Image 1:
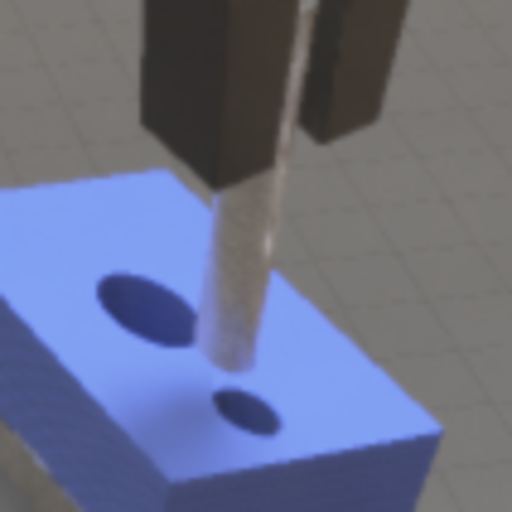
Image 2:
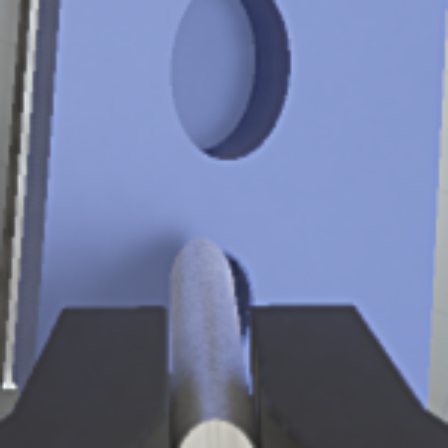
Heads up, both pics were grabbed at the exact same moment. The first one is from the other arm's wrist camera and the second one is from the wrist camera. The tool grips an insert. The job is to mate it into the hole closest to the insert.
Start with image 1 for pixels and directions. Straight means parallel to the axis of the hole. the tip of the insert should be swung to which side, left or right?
left
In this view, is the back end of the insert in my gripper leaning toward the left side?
Yes
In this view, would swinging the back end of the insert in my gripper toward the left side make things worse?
Yes
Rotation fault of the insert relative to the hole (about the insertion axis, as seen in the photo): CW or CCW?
CCW
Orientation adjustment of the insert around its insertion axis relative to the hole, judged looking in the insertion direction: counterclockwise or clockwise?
clockwise
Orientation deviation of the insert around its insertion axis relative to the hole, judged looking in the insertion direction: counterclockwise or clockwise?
counterclockwise
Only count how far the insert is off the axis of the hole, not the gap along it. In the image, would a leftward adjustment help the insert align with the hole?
No
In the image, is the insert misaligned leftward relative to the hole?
Yes
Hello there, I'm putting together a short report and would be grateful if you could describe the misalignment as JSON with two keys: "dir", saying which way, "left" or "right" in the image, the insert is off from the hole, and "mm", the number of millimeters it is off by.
{"dir": "left", "mm": 5.6}
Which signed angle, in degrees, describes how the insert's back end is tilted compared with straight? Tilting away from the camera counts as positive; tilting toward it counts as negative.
-13.3°
